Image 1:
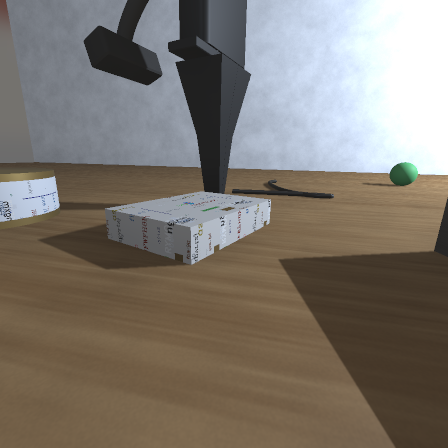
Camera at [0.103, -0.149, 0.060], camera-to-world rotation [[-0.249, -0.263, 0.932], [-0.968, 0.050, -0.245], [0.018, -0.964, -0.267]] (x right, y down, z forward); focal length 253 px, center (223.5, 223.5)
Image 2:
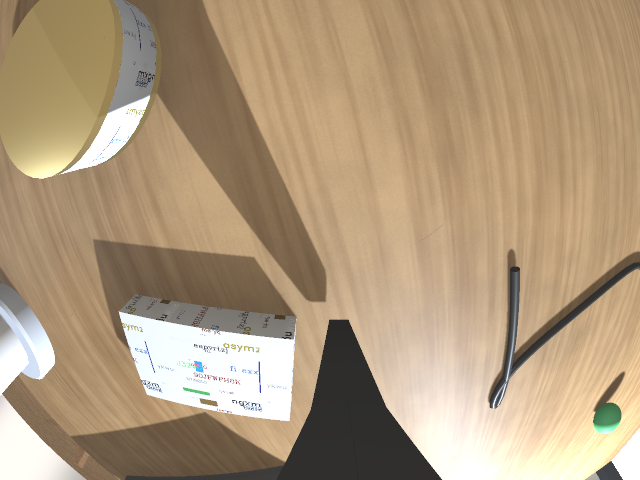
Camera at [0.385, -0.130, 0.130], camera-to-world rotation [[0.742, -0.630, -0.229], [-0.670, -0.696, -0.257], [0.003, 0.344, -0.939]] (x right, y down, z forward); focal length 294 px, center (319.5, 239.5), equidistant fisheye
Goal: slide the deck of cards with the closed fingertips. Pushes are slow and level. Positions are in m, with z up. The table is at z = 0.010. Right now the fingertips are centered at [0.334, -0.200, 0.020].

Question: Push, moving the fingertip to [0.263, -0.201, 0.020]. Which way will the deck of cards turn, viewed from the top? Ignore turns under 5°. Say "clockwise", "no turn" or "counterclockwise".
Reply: clockwise

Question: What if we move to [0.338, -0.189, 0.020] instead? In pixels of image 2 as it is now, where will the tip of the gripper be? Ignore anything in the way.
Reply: [329, 311]
